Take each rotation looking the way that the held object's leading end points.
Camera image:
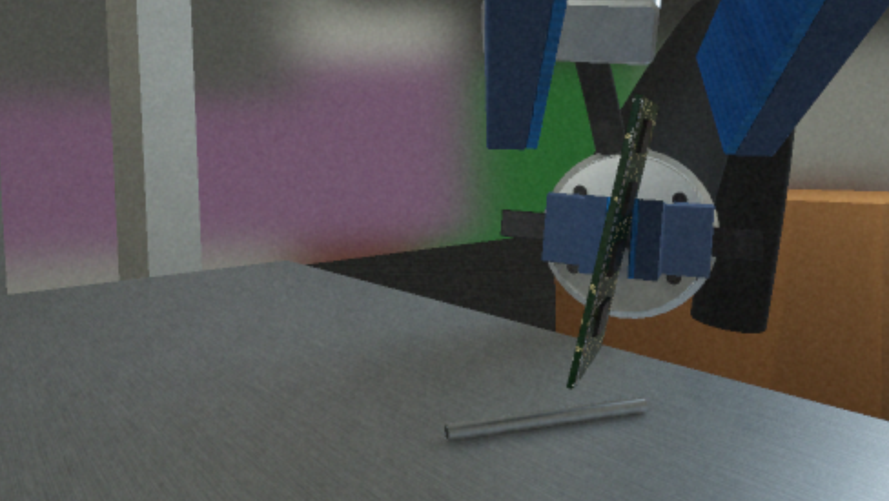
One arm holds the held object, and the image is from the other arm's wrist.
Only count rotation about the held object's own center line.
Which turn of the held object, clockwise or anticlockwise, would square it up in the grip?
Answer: clockwise
